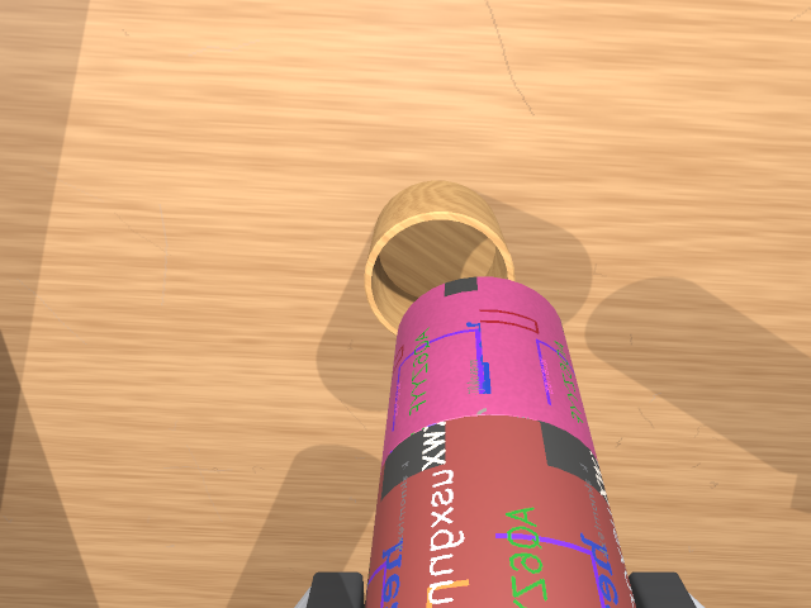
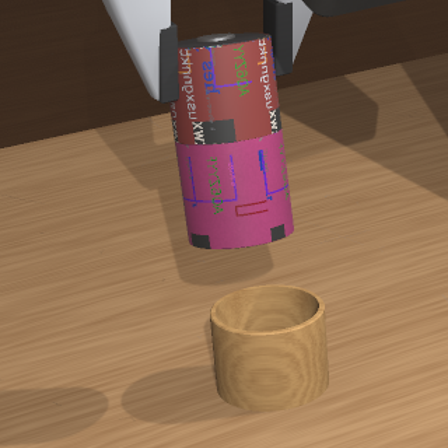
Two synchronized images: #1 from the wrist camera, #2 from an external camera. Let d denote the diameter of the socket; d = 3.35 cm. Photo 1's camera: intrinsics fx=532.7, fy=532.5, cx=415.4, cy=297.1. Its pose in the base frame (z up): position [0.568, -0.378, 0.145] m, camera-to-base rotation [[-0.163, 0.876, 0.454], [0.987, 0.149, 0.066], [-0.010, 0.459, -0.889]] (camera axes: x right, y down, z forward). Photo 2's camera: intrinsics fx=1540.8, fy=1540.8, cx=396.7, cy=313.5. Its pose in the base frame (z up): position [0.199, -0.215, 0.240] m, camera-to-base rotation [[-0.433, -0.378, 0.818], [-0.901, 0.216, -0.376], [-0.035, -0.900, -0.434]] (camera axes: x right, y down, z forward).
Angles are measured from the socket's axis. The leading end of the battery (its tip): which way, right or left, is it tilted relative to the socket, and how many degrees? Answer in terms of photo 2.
Right, 3°
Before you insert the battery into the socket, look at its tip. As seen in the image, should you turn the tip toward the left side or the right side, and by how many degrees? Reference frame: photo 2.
The left side, 3 degrees
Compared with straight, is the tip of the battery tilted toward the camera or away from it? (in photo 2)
The tip is tilted 10° toward the camera.
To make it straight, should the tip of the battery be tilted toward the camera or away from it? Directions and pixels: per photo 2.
The tip should be tilted 10° away from the camera.
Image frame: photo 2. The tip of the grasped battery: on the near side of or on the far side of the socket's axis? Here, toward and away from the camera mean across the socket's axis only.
near side
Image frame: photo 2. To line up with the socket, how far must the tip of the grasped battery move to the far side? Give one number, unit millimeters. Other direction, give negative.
+3.6
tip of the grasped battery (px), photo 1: [479, 343]
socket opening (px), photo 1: [439, 284]
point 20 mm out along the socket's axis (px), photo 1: [442, 326]
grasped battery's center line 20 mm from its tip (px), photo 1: [484, 422]
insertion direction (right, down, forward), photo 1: [0.01, -0.46, 0.89]
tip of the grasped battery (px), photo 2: [241, 236]
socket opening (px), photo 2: [267, 308]
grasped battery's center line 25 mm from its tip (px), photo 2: [231, 157]
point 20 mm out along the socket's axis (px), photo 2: [262, 251]
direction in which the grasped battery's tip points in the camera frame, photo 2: [0.10, 0.95, 0.28]
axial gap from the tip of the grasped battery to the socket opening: 27.1 mm
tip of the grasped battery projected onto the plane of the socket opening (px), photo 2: [248, 314]
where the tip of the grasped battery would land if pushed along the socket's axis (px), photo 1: [468, 284]
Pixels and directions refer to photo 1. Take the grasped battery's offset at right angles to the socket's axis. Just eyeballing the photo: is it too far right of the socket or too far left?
It's too far right.
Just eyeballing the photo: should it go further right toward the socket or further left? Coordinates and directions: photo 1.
It should go further left.
